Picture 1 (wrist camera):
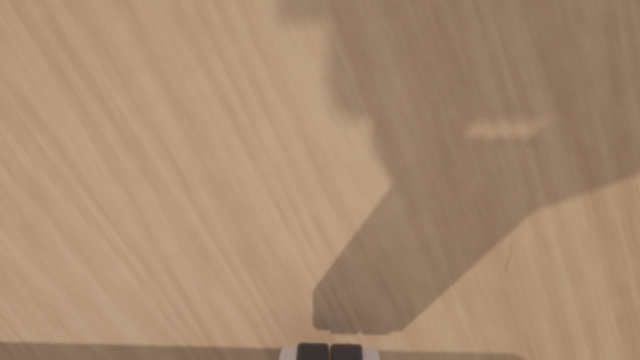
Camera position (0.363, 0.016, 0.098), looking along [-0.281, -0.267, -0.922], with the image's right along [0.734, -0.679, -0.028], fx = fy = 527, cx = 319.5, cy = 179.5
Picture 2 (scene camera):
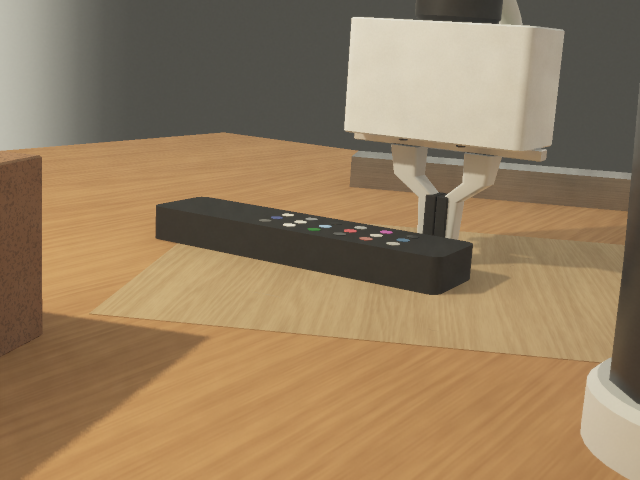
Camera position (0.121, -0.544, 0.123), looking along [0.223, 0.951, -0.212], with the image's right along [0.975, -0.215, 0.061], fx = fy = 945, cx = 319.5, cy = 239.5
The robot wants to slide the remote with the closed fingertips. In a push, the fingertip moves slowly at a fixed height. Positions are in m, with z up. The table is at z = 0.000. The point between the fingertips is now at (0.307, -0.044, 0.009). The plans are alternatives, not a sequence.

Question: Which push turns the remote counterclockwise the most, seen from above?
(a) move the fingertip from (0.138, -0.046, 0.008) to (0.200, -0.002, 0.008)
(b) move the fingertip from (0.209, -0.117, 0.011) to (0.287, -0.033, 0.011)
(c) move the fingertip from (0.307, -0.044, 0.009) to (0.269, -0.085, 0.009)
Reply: (b)

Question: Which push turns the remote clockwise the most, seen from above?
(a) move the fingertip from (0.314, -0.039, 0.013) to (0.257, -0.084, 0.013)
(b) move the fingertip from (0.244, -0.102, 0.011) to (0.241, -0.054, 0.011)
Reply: (a)
